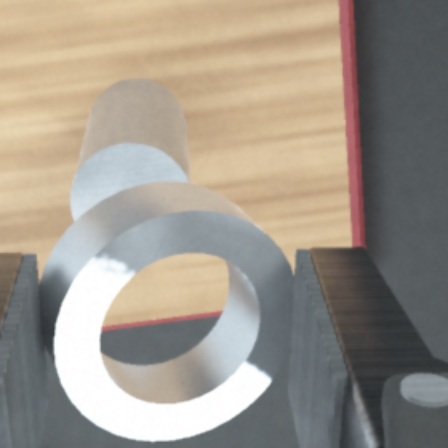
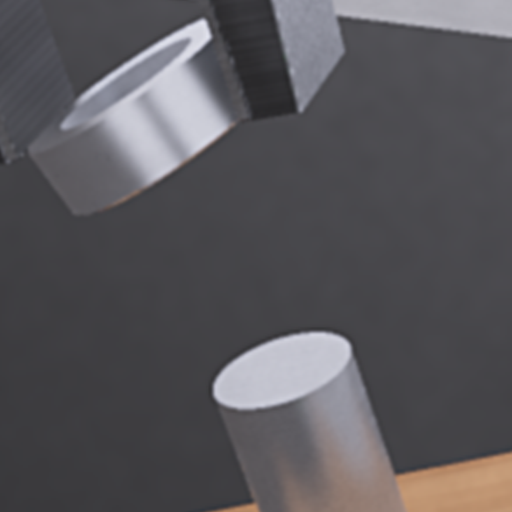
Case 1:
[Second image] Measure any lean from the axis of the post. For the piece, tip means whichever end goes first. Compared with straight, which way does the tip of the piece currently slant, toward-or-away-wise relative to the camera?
Toward the camera
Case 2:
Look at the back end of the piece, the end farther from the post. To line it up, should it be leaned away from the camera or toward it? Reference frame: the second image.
Toward it
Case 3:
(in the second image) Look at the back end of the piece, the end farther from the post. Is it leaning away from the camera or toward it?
Away
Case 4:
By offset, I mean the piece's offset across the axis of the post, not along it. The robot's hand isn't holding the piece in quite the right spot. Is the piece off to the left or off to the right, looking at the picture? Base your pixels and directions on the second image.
It's off to the left.
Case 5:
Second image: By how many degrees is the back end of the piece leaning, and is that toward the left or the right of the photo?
16°, toward the left.
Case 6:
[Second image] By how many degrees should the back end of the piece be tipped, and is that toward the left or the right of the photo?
16°, toward the right.
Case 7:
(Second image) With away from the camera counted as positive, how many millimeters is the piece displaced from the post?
1.8 mm
